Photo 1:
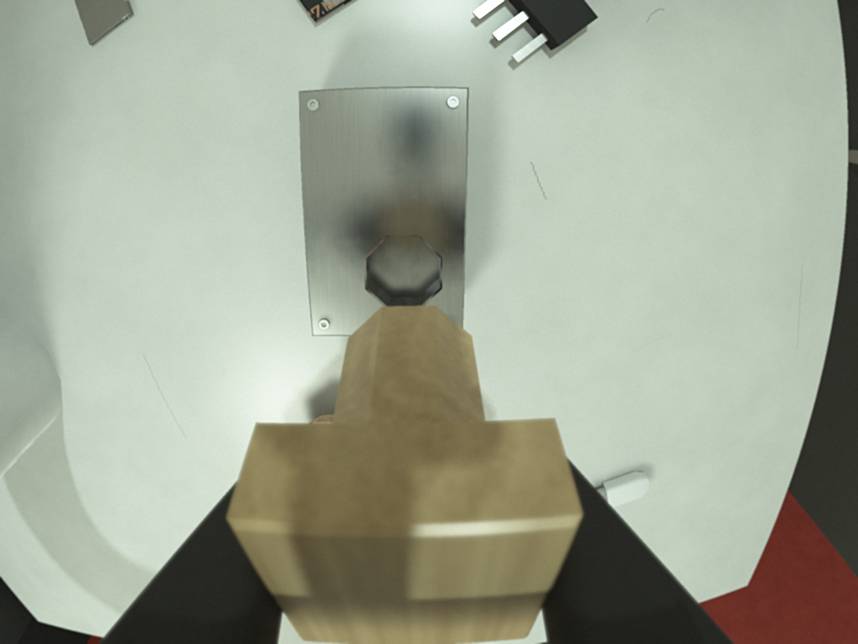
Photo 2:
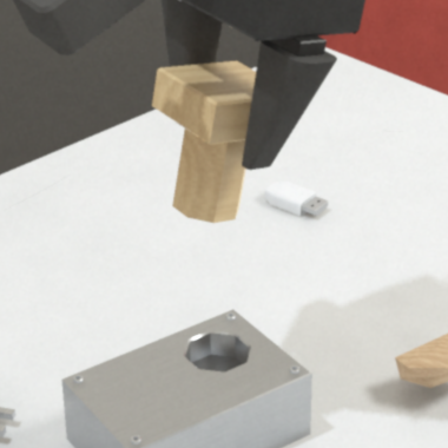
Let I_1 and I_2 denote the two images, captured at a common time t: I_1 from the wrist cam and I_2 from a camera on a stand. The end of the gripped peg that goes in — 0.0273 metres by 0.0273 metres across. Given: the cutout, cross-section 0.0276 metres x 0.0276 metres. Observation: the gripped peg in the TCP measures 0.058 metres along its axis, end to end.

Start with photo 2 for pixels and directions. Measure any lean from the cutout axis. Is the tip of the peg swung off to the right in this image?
No.

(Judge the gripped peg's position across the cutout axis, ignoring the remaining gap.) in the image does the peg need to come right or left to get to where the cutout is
right

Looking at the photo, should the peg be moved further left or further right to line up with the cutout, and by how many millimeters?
Further right, 3.9 mm

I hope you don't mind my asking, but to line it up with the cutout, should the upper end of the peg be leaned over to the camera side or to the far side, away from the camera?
Camera side

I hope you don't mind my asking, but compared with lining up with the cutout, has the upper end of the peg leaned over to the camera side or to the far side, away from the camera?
Far side

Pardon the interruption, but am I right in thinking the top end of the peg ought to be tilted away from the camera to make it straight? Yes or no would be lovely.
No

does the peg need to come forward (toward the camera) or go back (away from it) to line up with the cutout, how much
forward, 1.4 mm
